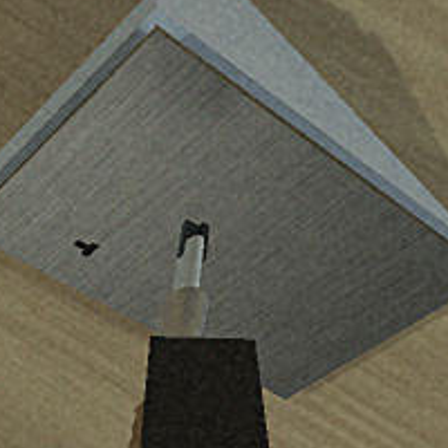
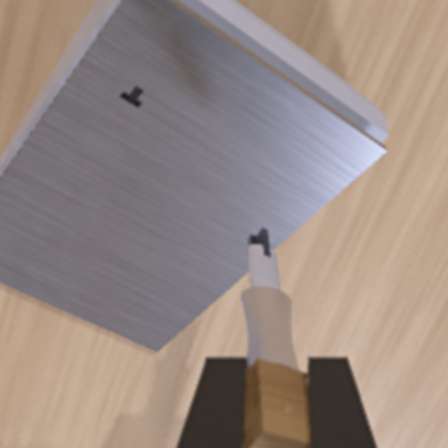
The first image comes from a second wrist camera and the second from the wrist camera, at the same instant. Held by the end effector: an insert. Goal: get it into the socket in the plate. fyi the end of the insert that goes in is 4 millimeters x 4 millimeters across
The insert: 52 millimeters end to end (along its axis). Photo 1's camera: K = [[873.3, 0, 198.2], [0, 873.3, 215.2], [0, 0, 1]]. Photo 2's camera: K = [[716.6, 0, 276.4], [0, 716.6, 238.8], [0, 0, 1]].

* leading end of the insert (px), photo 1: x=194, y=226
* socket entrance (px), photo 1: x=84, y=246
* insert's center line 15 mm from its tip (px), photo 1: x=185, y=287
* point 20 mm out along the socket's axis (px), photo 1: x=75, y=322
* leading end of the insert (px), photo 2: x=260, y=234
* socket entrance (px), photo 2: x=134, y=95
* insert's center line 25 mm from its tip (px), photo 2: x=268, y=321
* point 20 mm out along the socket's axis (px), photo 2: x=119, y=155
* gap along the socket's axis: 18.5 mm
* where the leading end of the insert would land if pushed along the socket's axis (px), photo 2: x=261, y=177
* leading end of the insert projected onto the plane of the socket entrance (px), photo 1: x=194, y=156
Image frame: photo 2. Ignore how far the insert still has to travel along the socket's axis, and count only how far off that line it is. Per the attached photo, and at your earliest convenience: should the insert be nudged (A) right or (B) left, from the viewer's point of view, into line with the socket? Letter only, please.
B
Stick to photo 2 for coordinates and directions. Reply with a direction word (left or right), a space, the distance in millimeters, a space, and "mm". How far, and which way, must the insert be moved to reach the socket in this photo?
left 29.2 mm
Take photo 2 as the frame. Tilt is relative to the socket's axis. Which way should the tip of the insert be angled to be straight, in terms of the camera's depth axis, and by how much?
Toward the camera, 6°
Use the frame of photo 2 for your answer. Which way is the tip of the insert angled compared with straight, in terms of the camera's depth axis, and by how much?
Away from the camera, 6°
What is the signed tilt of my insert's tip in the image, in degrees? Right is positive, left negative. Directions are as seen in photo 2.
-3°
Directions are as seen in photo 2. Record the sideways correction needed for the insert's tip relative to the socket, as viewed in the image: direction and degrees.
Right, 3°
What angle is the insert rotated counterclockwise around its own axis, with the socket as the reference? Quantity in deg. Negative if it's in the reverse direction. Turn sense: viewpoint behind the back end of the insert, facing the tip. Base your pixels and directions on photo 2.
10
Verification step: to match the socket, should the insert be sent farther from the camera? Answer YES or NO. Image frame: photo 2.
NO
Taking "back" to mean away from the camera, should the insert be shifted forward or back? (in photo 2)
forward
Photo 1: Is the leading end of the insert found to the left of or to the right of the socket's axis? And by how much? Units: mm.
20.4 mm right
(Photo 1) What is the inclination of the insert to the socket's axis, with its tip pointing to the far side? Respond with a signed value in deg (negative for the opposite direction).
4
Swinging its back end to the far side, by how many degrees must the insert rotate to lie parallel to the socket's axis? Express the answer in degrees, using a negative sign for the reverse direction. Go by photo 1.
4
